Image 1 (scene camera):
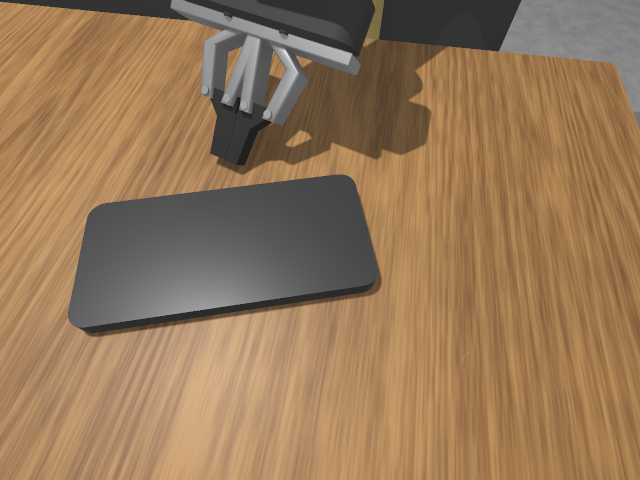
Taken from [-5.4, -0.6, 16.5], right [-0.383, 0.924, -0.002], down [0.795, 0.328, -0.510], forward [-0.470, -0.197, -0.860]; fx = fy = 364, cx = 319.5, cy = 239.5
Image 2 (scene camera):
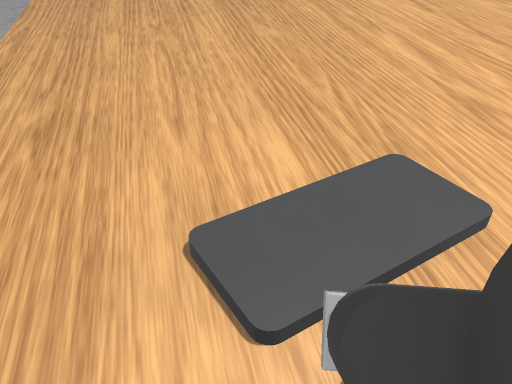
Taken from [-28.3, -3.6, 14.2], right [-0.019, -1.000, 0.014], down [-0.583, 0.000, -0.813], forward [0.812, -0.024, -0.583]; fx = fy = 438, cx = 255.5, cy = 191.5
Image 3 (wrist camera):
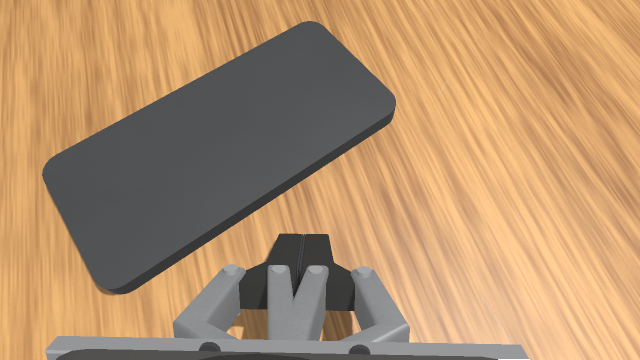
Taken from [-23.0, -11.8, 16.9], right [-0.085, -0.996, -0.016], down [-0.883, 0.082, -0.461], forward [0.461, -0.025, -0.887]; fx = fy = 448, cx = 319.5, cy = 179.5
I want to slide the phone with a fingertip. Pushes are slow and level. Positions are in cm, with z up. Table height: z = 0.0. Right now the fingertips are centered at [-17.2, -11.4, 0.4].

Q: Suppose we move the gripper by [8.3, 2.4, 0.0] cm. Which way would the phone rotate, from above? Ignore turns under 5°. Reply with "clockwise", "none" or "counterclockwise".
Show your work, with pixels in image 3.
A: The push goes from [303, 244] to [241, 80].
In image 3, it goes mostly up.
The center of mass is at [227, 139].
The push's line passes right of the center of mass.
Pushing up, right of the center of mass, turns it counterclockwise.
Answer: counterclockwise

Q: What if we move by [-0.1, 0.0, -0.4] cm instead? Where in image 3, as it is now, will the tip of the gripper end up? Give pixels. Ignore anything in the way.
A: [304, 249]
